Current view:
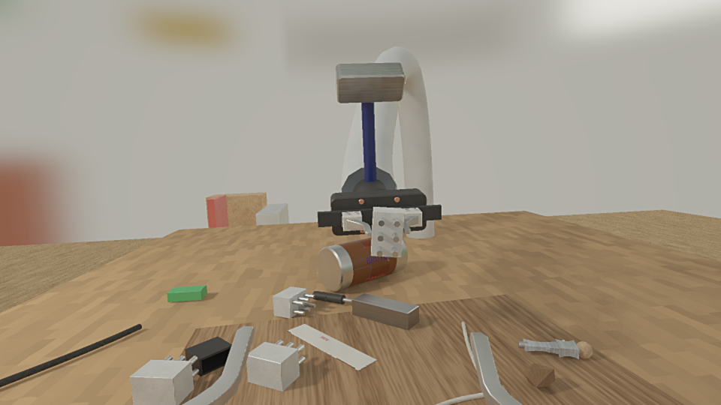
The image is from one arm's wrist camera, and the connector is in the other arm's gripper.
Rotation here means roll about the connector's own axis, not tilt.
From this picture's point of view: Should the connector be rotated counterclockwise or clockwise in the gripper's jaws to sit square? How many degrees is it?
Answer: counterclockwise, 6°

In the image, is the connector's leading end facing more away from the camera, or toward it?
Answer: toward
